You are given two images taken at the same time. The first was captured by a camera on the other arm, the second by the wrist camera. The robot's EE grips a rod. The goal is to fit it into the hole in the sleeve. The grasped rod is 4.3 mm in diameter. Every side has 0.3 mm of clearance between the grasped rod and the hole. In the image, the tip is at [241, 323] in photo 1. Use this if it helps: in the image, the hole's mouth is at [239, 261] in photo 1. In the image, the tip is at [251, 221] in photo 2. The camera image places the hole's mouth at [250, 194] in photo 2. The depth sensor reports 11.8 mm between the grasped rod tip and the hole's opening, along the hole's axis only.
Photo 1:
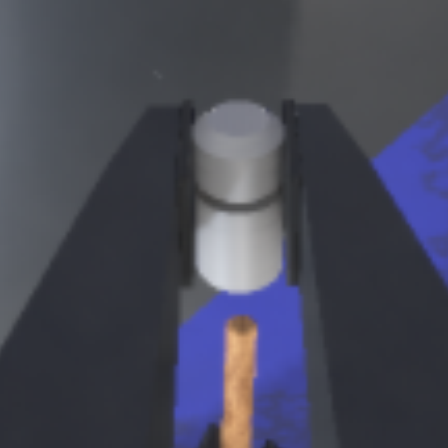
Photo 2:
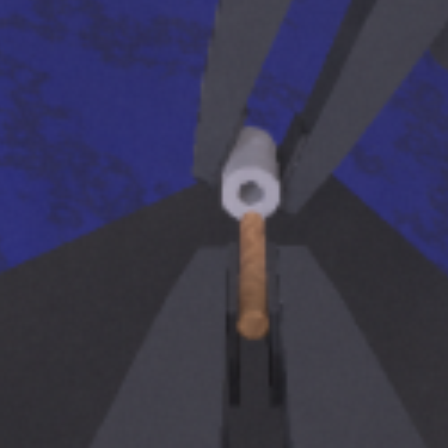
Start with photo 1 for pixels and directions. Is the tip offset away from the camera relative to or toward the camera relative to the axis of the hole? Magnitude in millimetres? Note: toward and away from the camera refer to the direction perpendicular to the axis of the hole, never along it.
0.0 mm
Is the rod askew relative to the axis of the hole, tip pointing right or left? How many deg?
3° right
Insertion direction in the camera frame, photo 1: [-0.02, -0.84, -0.54]
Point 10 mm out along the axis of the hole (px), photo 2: [250, 217]
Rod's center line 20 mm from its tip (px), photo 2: [252, 265]
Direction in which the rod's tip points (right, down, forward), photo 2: [0.02, -0.34, 0.94]
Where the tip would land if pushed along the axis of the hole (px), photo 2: [251, 194]
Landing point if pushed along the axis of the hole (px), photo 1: [241, 262]
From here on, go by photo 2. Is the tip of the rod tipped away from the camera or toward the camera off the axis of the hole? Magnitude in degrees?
6° away
